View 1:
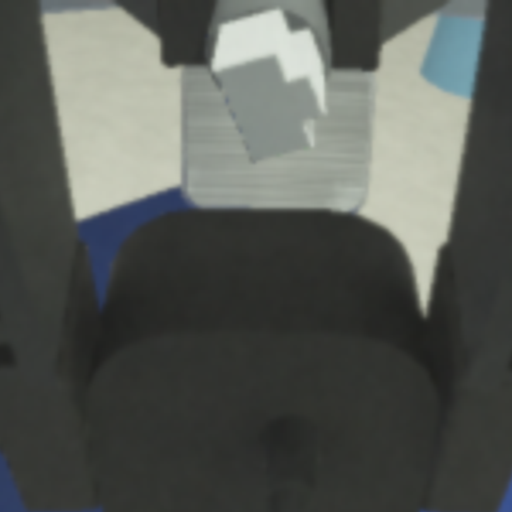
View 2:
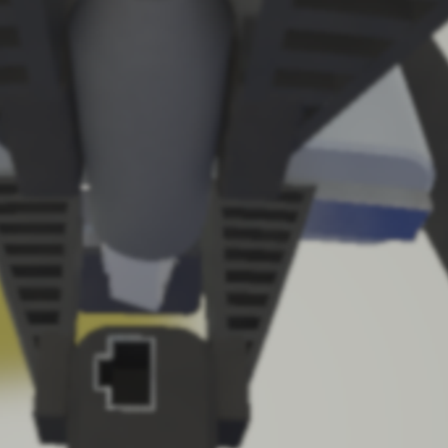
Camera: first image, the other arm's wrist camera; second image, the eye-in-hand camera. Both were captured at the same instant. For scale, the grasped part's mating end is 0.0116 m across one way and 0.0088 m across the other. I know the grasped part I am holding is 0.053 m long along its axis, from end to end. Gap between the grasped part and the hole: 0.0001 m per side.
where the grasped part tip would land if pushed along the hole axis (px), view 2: (143,334)
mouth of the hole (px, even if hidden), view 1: (287,290)
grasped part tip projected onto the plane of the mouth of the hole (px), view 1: (264,222)
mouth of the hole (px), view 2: (131,372)
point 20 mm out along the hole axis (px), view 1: (284,183)
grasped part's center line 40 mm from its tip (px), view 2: (150,73)

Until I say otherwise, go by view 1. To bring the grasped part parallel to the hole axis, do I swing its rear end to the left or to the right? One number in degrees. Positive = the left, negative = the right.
2

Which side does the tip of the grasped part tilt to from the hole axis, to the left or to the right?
left
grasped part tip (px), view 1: (264,108)
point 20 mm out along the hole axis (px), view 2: (132,326)

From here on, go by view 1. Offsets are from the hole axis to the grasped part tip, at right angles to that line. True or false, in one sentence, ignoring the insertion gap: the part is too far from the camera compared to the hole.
False, it is not too far from the camera.

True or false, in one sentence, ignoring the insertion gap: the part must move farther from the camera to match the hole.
True, it must move farther from the camera.

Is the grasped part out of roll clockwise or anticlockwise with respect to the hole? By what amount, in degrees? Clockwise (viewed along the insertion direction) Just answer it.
clockwise, 19°
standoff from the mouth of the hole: 24.0 mm
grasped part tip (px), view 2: (148,269)

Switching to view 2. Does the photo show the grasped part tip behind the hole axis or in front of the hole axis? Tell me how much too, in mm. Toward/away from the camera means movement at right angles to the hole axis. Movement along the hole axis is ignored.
behind, 7.0 mm

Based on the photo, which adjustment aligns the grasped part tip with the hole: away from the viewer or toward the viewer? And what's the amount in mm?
toward, 7.0 mm
